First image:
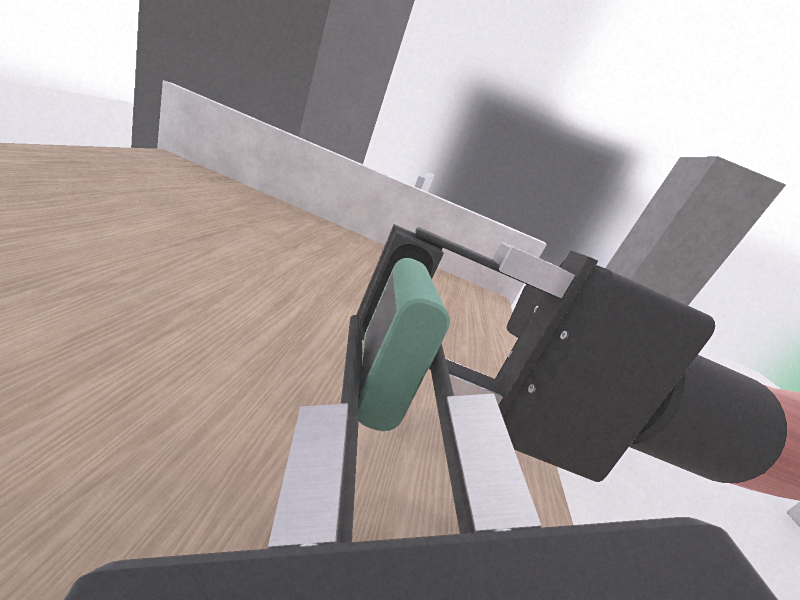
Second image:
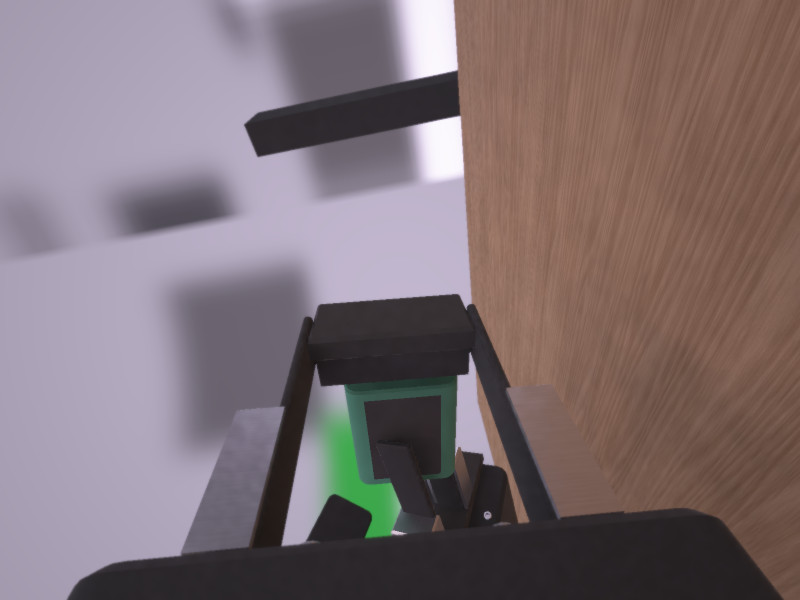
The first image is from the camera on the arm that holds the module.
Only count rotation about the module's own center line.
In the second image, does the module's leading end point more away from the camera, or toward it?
Toward
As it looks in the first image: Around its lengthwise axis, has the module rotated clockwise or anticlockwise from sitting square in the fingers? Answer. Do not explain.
Clockwise
